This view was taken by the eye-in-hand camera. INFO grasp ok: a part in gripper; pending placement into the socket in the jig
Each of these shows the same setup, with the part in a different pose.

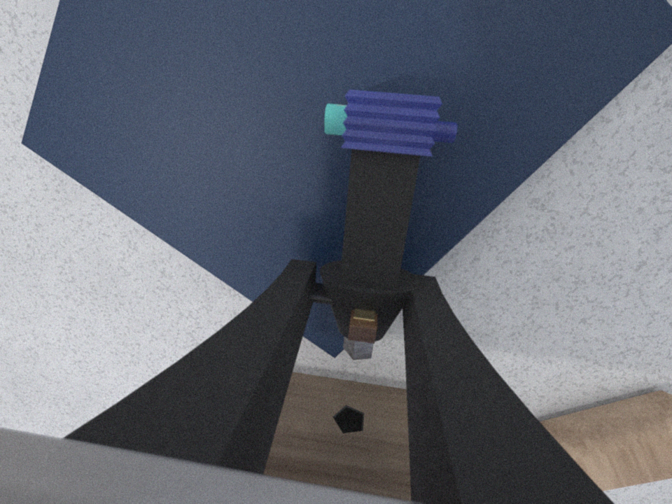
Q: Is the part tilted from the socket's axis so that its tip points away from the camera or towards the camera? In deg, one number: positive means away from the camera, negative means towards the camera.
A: -0.1
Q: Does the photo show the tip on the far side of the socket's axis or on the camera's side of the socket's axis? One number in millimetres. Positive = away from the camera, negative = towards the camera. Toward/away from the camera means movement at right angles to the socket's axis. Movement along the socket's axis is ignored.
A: 0
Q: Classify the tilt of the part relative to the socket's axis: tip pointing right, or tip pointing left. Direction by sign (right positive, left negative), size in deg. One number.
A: -0.1

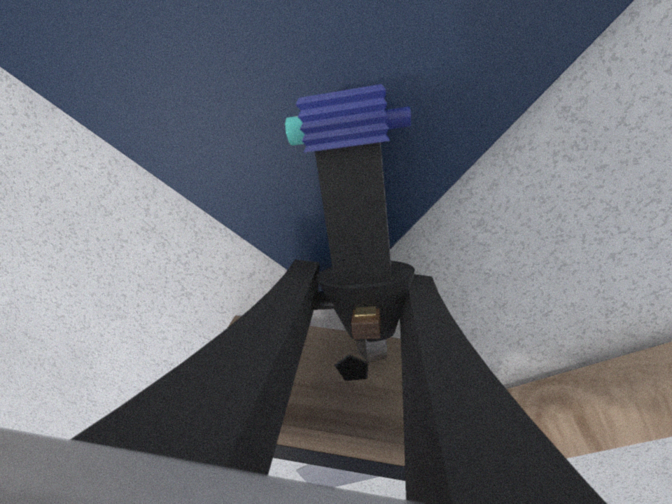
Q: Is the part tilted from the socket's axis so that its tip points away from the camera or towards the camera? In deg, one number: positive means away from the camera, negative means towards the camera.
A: -4.5
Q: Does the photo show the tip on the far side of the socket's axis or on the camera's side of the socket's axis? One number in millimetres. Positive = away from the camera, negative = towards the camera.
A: -1
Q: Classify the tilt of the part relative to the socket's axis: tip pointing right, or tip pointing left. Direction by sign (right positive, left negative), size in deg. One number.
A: 12.7

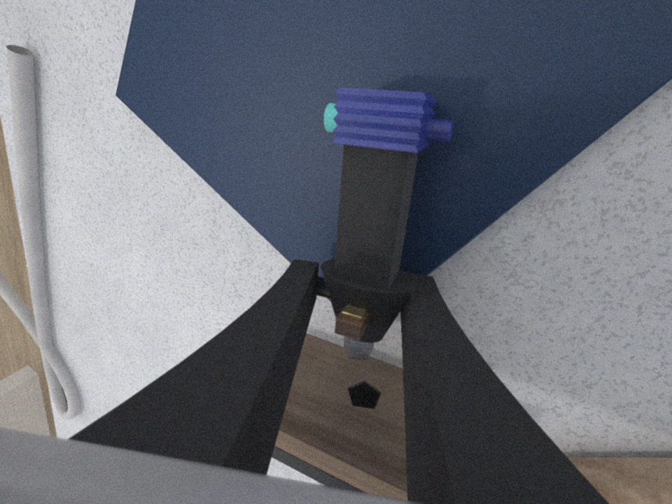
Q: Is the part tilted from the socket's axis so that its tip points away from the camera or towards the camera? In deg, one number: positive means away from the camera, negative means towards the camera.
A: -3.1
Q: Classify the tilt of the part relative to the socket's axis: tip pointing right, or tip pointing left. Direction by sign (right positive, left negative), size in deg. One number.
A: 0.5

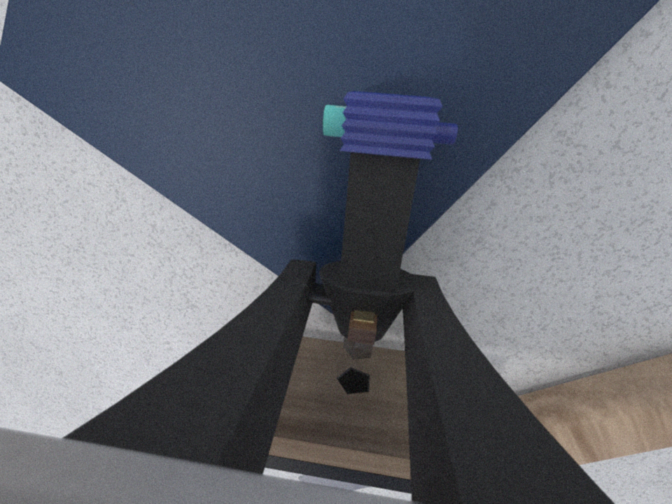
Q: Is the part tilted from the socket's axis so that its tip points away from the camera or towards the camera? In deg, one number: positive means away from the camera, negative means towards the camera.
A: 0.0
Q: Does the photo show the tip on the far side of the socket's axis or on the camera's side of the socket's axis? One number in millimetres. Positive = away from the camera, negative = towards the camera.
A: 0
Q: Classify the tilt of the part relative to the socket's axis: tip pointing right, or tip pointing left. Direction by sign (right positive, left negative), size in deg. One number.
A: 0.0

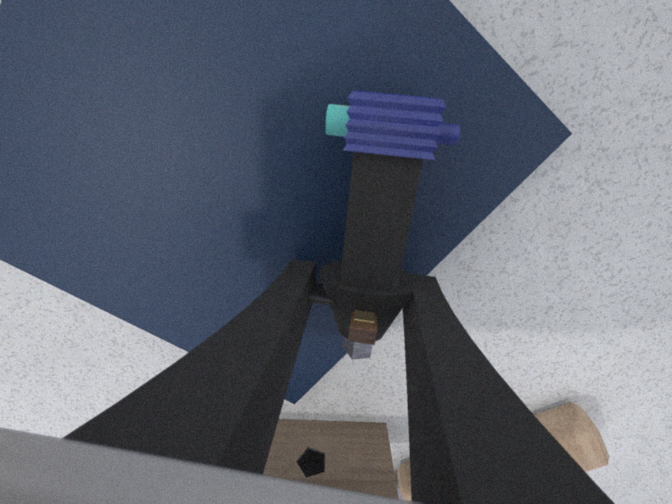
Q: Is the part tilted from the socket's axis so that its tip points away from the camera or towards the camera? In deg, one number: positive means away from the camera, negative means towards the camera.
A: -0.1
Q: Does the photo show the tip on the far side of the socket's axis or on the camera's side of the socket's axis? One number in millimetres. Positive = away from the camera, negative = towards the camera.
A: 2
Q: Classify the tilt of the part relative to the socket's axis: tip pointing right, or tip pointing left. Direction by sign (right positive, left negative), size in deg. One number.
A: -0.4
